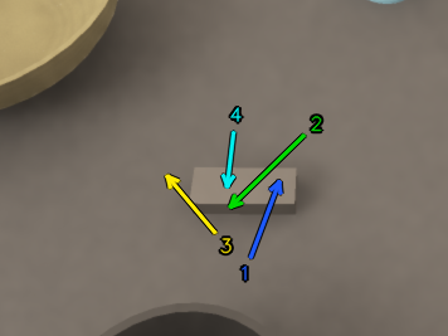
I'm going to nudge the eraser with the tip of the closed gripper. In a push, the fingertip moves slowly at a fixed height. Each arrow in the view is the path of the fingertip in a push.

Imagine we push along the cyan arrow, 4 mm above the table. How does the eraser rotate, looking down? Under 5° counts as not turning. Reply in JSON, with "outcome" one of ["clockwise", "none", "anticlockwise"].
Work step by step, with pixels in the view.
The push goes from (233, 132) to (227, 186).
In the view, it goes mostly down.
The center of mass is at (245, 190).
The push's line passes left of the center of mass.
Pushing down, left of the center of mass, turns it counterclockwise.
Answer: {"outcome": "anticlockwise"}
